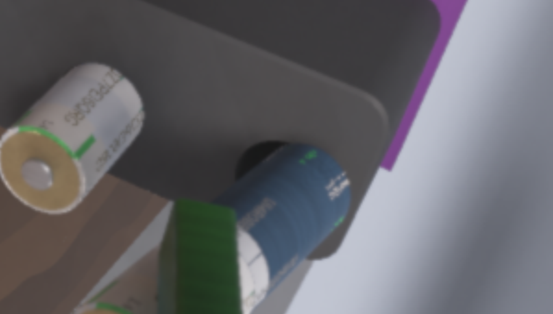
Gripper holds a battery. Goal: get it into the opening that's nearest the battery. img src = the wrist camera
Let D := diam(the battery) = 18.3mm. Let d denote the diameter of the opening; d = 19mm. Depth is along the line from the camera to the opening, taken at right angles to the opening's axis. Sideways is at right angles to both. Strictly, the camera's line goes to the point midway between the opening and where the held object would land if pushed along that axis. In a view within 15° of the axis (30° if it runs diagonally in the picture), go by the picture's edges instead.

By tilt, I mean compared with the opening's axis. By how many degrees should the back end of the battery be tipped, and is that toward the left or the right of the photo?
10°, toward the right.
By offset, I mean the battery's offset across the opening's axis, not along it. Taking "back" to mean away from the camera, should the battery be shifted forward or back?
back
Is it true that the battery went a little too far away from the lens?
No
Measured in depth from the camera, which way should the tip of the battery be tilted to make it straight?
Toward the camera
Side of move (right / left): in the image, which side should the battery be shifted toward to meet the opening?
Left
